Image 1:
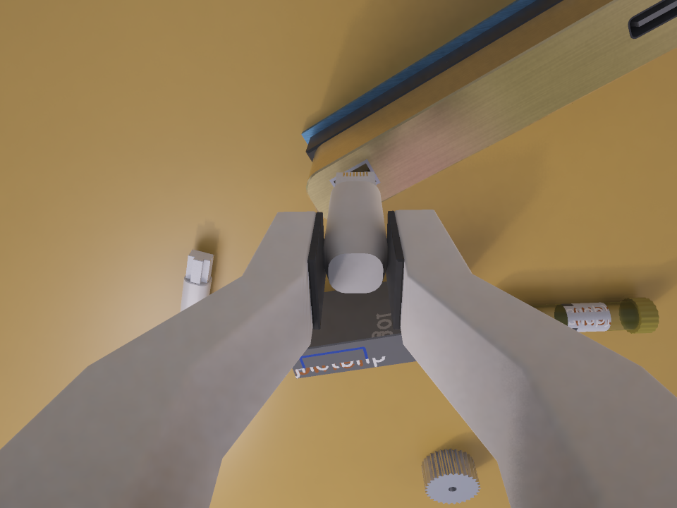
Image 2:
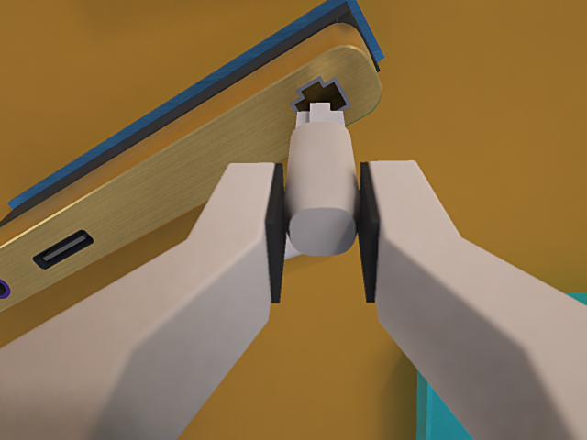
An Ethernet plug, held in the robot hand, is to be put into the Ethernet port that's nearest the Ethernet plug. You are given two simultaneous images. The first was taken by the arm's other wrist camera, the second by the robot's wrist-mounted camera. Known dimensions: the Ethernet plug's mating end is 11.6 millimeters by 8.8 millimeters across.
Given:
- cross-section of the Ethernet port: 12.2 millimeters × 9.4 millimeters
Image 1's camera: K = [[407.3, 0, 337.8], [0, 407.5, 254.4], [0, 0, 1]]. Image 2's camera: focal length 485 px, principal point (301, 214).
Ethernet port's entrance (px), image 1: (354, 181)
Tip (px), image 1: (355, 182)
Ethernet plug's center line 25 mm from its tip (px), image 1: (355, 216)
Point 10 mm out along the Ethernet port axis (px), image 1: (355, 193)
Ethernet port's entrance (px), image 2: (320, 104)
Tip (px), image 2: (320, 123)
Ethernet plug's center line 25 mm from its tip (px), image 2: (321, 164)
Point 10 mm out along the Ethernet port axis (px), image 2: (320, 117)
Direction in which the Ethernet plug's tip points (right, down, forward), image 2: [0.03, -0.52, 0.86]
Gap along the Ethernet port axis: 7.4 mm
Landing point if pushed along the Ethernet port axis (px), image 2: (320, 113)
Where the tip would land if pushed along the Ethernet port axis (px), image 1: (355, 173)
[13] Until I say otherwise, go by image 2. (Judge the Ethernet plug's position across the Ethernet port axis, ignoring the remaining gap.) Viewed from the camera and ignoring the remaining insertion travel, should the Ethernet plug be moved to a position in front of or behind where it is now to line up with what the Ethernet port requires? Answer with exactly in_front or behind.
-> in_front
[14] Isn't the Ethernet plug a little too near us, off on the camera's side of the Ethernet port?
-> No
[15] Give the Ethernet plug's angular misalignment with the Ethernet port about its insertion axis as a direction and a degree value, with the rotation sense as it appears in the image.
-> clockwise 29 deg
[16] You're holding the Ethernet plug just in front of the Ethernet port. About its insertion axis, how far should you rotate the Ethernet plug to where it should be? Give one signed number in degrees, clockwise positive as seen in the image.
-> -29°
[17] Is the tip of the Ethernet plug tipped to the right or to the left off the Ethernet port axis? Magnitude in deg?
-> 0 degrees
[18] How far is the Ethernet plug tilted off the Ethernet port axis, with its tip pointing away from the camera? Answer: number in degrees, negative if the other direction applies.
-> 0
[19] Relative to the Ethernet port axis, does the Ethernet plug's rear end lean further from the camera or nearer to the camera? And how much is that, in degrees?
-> 0 degrees
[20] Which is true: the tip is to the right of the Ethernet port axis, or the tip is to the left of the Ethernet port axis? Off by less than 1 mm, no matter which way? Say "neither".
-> neither
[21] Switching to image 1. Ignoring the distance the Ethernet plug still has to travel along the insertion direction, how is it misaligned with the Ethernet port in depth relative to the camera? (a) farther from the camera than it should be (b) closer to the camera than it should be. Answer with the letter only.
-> b
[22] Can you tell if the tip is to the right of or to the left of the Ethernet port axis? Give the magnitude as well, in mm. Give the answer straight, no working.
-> 0.2 mm right
